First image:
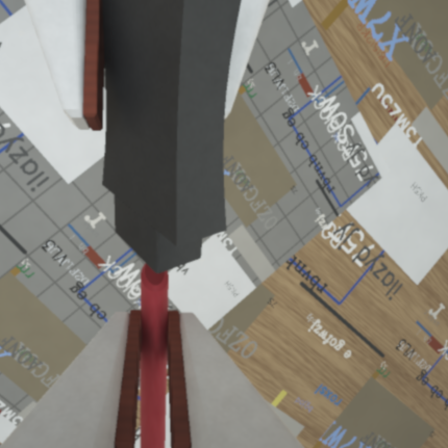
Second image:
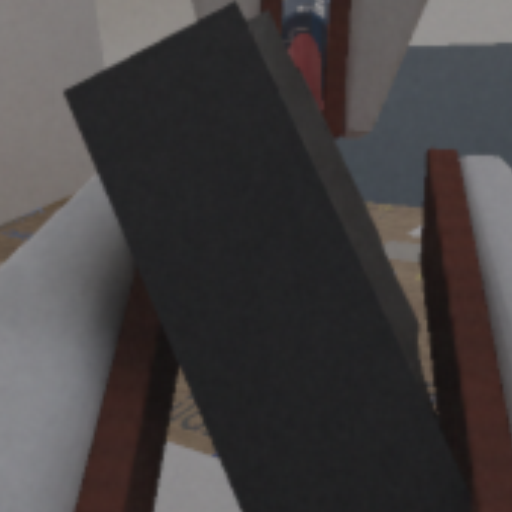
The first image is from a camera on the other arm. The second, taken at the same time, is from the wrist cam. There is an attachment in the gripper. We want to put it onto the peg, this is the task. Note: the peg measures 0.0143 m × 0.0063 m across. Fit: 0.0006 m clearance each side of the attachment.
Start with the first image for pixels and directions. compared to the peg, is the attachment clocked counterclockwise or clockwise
counterclockwise
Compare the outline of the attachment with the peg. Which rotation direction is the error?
Counterclockwise
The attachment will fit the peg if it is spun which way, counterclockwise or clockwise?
clockwise
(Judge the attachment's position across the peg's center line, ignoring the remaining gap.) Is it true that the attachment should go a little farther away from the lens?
Yes
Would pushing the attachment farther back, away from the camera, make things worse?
No
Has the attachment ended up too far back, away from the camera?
No
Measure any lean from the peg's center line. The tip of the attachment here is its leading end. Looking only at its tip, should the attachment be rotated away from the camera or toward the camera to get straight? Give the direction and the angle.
Toward the camera, 7°
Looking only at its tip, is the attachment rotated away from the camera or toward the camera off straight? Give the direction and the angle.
Away from the camera, 7°
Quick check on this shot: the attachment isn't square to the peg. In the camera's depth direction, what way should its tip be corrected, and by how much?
Toward the camera, 7°
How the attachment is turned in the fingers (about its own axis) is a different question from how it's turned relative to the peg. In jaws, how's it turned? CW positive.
-29°
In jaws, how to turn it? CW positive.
+29°
